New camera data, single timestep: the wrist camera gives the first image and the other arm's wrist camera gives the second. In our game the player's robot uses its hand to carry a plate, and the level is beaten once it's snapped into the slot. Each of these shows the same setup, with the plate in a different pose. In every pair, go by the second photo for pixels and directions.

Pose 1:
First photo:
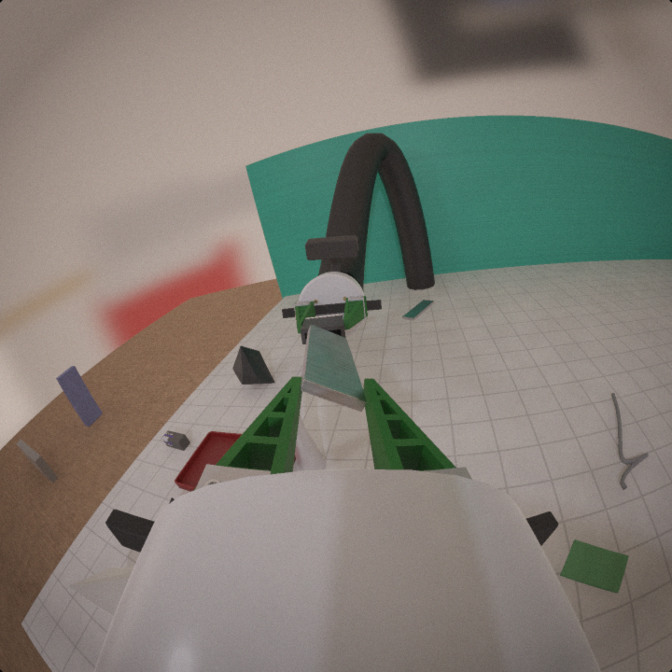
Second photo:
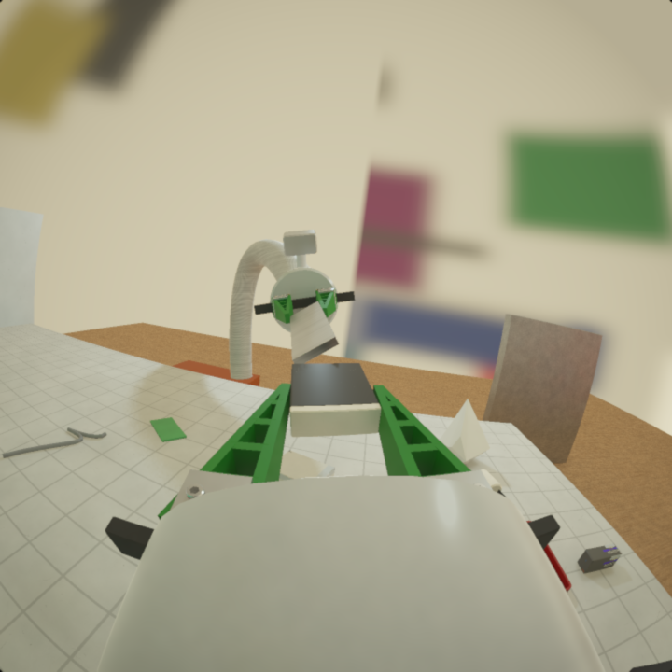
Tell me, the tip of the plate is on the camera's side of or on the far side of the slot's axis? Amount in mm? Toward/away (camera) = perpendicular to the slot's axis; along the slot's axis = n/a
camera's side, 6 mm
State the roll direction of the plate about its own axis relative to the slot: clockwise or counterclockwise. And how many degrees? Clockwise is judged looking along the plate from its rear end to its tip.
clockwise, 29.4°
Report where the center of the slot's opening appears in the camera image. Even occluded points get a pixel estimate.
(325, 374)
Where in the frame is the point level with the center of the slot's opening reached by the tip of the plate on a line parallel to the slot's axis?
(317, 365)
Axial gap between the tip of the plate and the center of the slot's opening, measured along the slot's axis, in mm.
19 mm

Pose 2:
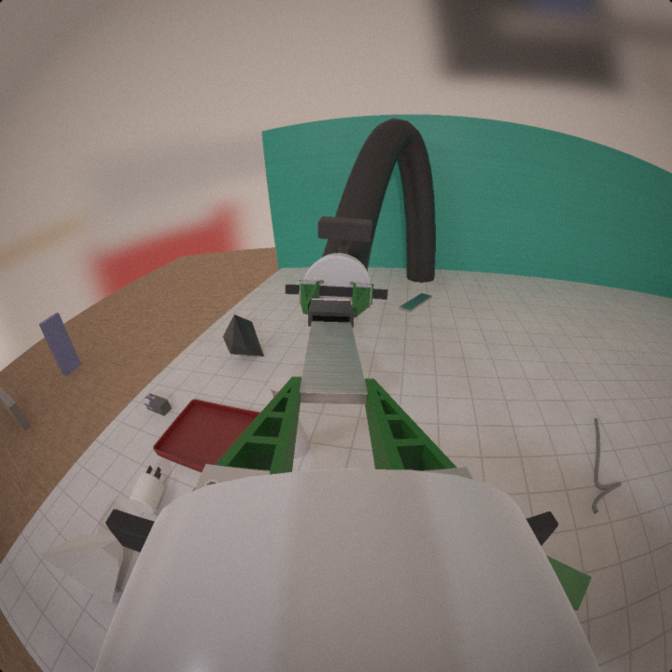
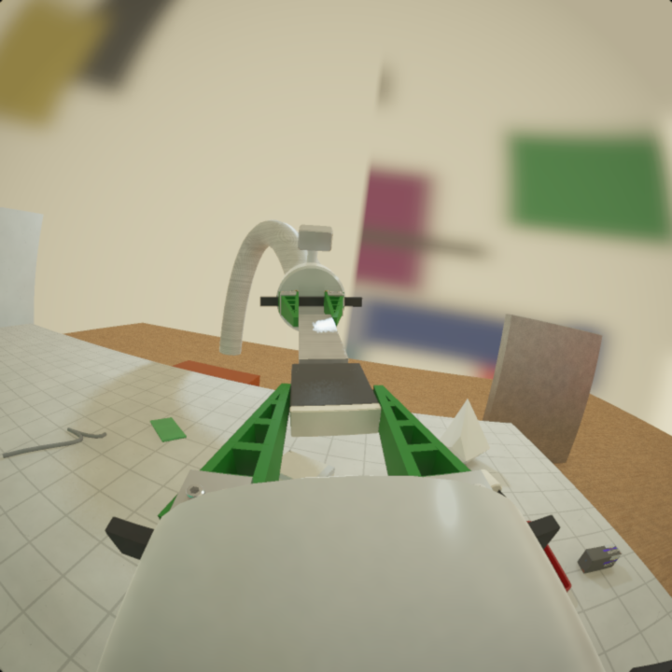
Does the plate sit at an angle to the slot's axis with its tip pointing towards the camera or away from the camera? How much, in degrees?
0.0°
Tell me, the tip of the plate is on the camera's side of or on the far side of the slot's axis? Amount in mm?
0 mm
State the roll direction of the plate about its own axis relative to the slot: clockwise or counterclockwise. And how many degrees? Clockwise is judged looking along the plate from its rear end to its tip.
0.0°
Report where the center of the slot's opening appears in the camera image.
(325, 374)
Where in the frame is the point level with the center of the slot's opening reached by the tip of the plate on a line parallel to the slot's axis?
(325, 374)
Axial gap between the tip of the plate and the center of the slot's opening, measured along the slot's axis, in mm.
14 mm

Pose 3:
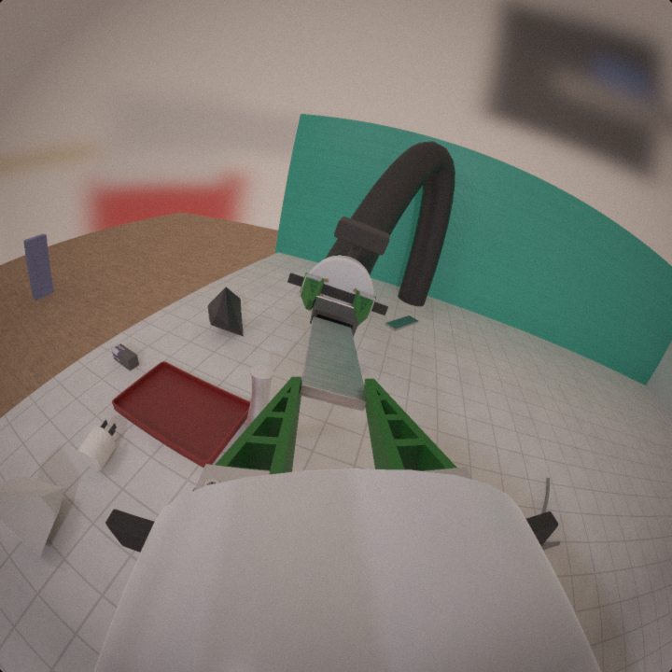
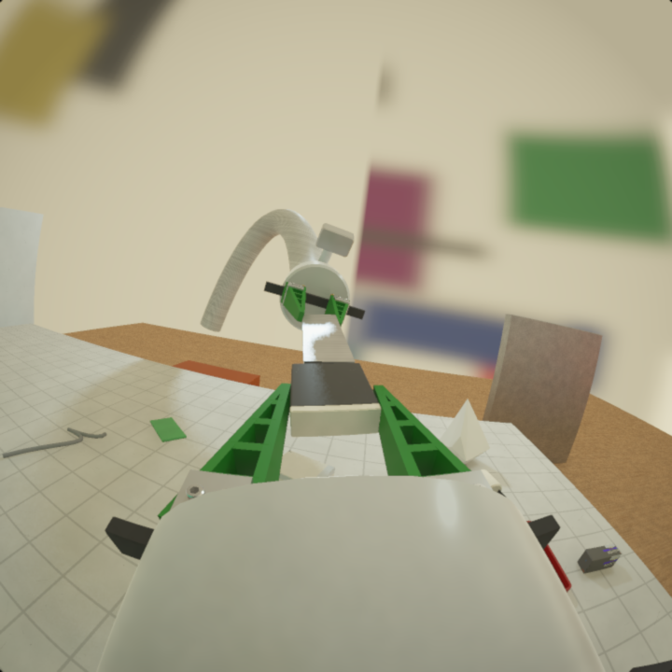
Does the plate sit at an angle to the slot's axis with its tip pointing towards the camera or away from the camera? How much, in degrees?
away, 0.4°
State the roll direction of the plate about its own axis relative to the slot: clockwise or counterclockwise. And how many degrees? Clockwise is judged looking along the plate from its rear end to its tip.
counterclockwise, 1.0°
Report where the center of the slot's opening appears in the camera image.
(325, 374)
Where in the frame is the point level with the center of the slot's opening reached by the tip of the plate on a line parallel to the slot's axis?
(331, 373)
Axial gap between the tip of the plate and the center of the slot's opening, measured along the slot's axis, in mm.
10 mm

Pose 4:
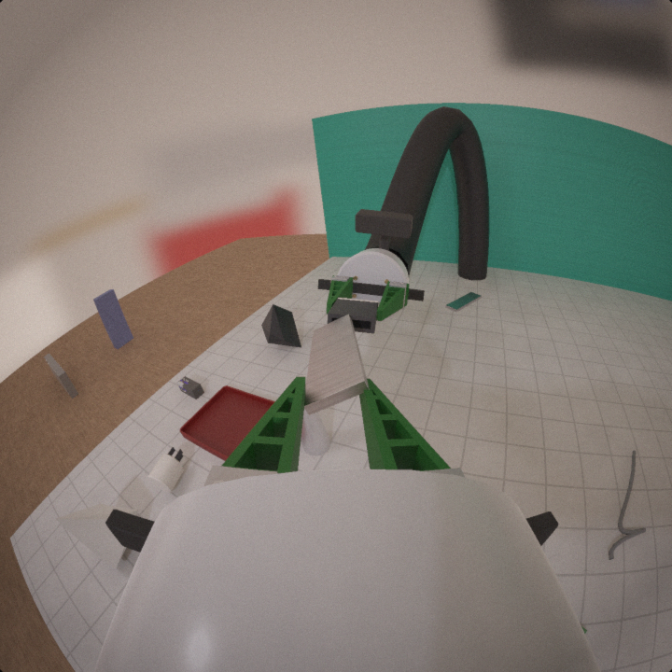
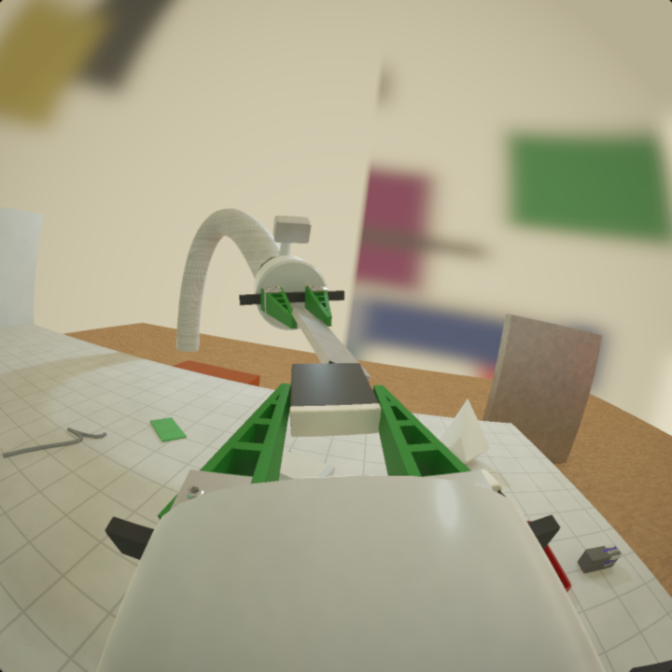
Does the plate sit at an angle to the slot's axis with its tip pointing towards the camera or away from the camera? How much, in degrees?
away, 6.2°
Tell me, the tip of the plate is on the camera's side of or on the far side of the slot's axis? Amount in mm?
far side, 5 mm
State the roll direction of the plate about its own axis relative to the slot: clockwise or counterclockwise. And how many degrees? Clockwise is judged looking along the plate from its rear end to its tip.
counterclockwise, 28.2°
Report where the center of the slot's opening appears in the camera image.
(325, 374)
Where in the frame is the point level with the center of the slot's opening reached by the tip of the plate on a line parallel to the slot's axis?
(350, 376)
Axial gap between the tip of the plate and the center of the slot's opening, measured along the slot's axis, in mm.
4 mm

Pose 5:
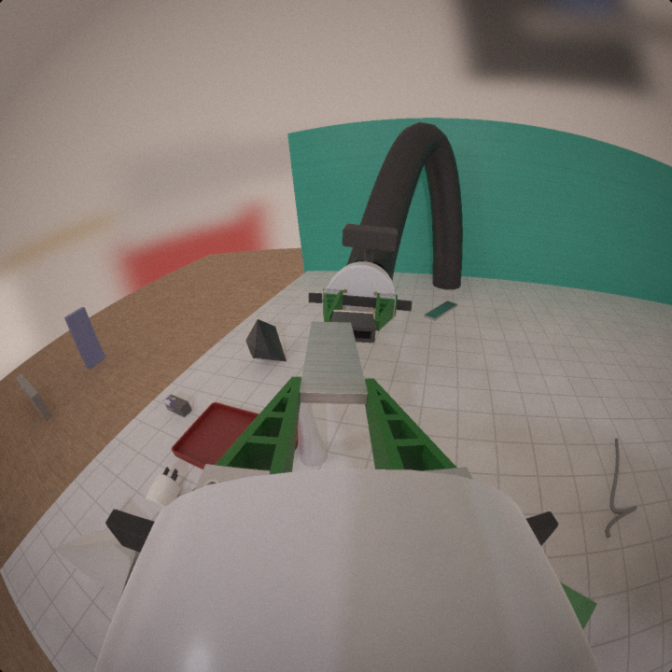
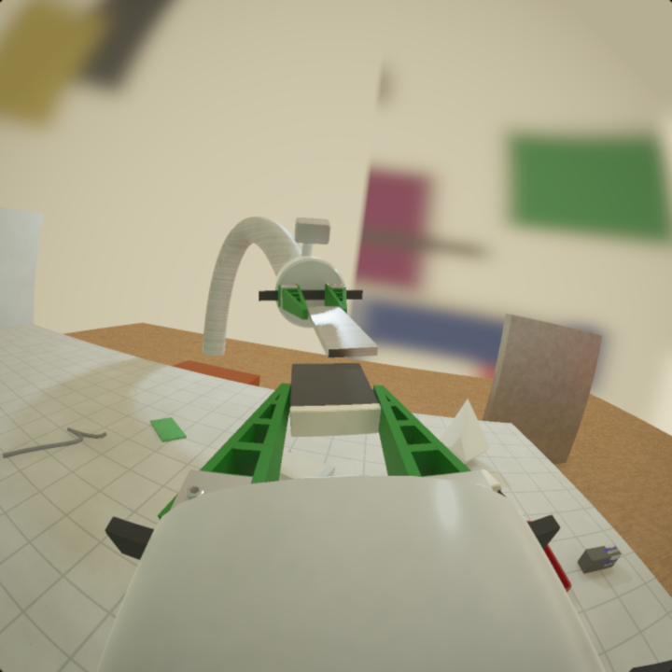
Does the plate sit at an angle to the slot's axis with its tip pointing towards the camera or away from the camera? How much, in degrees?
away, 1.7°
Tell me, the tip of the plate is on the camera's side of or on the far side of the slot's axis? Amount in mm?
camera's side, 3 mm
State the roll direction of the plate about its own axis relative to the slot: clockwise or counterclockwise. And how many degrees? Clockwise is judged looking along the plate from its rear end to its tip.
0.0°
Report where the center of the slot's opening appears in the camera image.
(325, 374)
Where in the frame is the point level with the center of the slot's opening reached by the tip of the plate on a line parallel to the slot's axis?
(356, 358)
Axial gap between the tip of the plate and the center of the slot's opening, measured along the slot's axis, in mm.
9 mm

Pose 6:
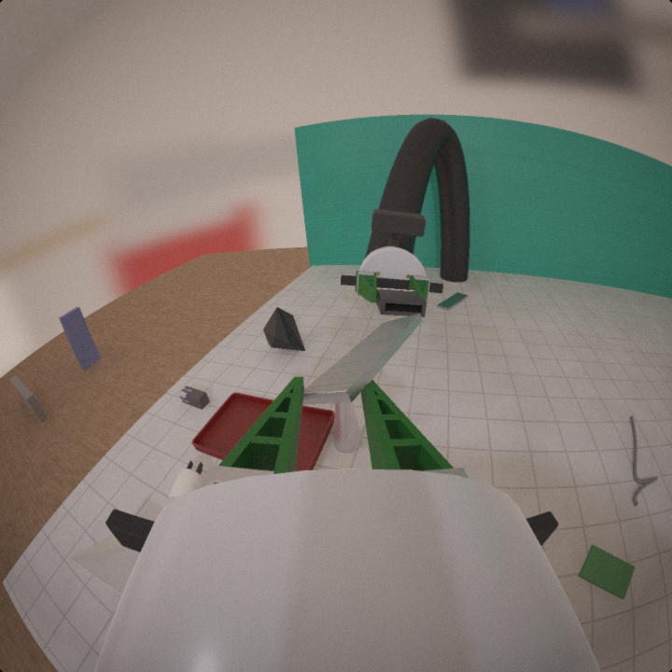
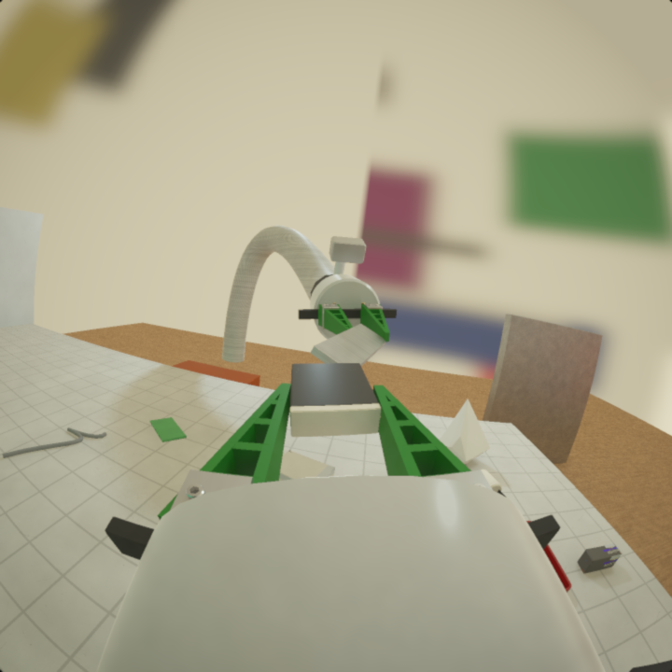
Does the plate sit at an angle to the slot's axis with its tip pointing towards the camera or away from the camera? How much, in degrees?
towards, 14.1°
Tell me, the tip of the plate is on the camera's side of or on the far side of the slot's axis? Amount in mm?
far side, 5 mm
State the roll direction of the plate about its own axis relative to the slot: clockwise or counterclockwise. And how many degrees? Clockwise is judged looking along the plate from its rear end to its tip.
counterclockwise, 26.5°
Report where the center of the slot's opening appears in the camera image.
(325, 374)
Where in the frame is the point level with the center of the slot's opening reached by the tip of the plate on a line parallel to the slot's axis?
(334, 380)
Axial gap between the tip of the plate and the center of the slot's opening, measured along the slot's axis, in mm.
24 mm
